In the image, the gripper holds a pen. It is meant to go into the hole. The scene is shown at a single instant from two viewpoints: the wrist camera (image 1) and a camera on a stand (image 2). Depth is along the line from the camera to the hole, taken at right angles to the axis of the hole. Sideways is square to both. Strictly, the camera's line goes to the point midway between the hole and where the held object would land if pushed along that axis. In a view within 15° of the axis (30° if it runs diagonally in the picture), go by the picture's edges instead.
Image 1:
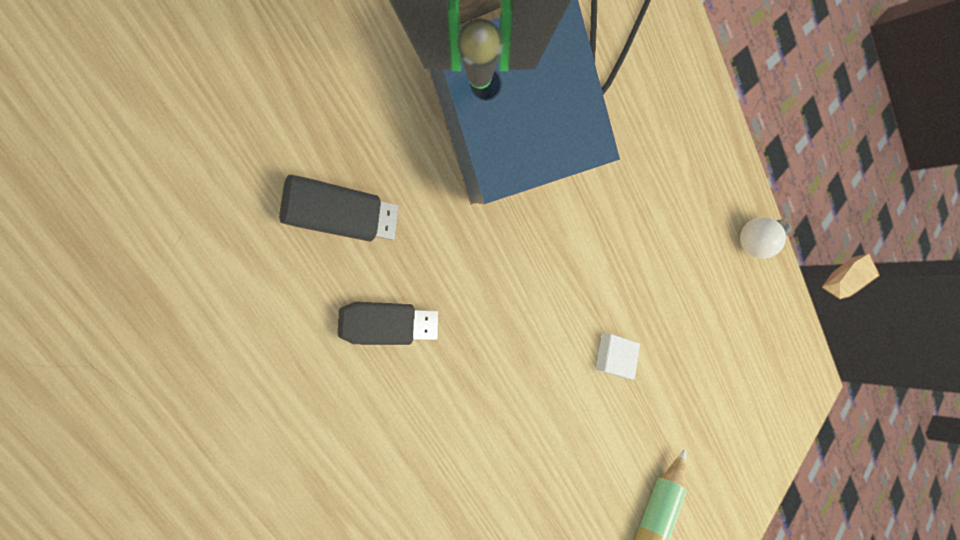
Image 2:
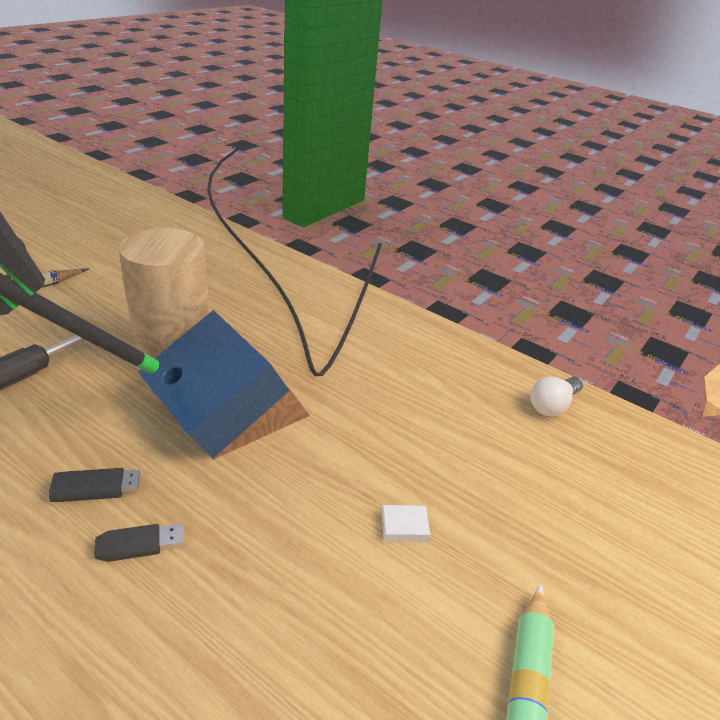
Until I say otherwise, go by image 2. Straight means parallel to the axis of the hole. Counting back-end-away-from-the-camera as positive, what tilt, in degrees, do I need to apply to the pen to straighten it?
3 degrees
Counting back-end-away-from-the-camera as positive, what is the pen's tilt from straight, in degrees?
-3 degrees
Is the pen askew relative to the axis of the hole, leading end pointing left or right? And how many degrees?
right, 13°
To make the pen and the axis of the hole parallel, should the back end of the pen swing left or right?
right
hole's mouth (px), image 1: (485, 83)
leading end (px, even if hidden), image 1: (479, 76)
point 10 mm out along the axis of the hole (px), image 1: (490, 78)
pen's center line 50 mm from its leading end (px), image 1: (479, 67)
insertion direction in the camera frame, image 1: [-0.19, -0.13, 0.97]
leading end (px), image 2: (154, 367)
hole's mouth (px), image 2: (172, 375)
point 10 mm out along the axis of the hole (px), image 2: (163, 366)
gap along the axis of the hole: 13 mm
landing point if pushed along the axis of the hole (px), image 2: (165, 378)
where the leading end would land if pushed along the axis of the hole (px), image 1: (473, 82)
